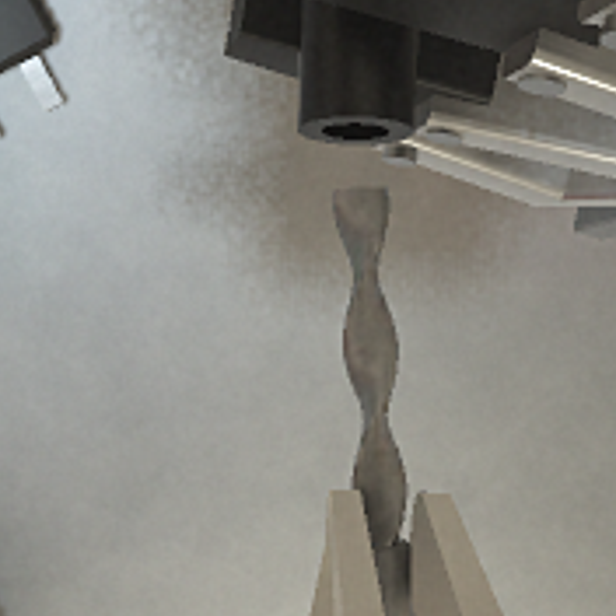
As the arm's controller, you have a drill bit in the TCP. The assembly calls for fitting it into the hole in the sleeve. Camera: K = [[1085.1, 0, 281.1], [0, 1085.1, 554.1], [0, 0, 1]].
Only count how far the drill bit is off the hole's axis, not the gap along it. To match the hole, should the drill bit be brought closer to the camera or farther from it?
Farther
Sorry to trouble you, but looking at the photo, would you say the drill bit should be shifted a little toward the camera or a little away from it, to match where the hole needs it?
away
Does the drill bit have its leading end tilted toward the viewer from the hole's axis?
yes
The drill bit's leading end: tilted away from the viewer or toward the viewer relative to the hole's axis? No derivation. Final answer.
toward
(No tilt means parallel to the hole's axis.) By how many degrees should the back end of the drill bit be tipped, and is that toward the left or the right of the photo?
6.2°, toward the left.
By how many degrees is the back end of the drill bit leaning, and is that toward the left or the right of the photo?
6.2°, toward the right.
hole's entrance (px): (355, 131)
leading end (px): (360, 188)
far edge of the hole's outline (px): (355, 139)
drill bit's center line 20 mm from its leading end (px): (373, 393)
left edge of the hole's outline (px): (321, 131)
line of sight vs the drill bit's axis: 83.5 degrees
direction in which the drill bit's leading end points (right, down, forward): [-0.08, -0.98, -0.20]
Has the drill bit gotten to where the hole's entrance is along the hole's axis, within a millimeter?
no
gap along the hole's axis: 6.1 mm
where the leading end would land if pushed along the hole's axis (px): (362, 123)
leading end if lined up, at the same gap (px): (353, 194)
